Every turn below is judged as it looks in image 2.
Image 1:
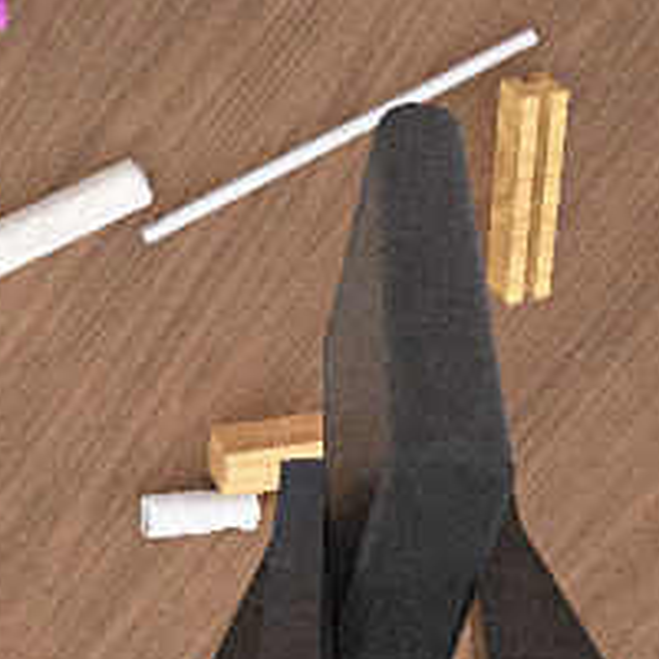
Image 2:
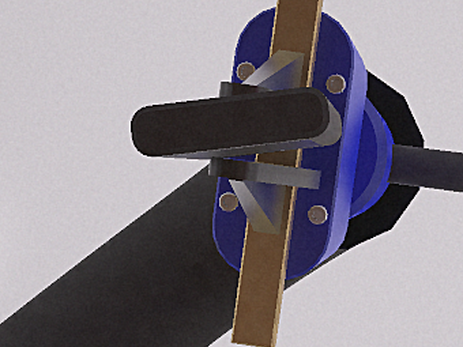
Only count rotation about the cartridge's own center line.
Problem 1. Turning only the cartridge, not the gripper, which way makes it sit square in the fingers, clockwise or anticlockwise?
Clockwise
